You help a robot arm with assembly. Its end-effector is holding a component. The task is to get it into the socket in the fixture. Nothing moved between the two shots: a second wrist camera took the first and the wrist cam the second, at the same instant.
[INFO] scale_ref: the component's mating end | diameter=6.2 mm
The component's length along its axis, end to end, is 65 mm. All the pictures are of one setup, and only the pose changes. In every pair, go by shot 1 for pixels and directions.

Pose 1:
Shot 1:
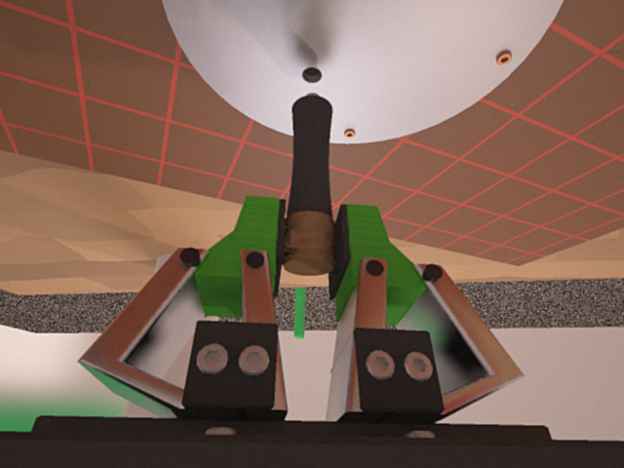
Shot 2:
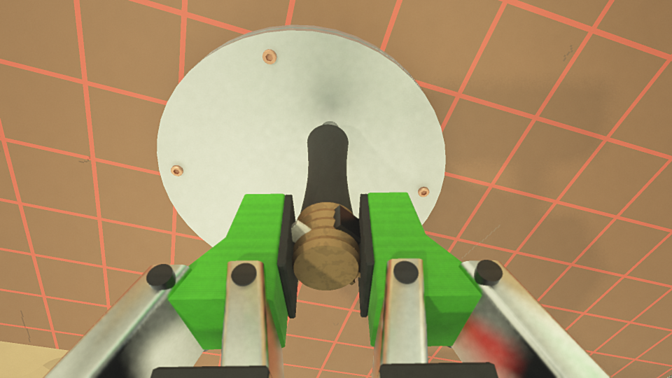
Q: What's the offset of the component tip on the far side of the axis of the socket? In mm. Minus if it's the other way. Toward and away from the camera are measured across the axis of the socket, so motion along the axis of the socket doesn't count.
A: 2.0
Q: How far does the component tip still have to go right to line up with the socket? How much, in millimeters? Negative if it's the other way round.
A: -0.5
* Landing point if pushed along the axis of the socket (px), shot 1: [313, 79]

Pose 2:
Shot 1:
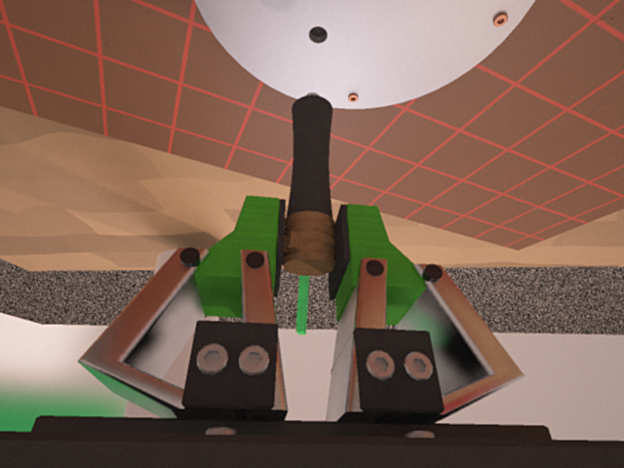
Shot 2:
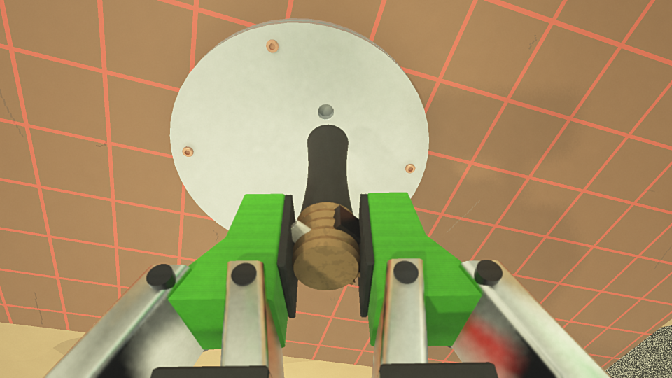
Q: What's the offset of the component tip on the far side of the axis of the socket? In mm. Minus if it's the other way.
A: 3.1
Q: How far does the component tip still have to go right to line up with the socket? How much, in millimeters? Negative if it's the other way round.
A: 0.5
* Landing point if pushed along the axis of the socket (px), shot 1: [316, 42]
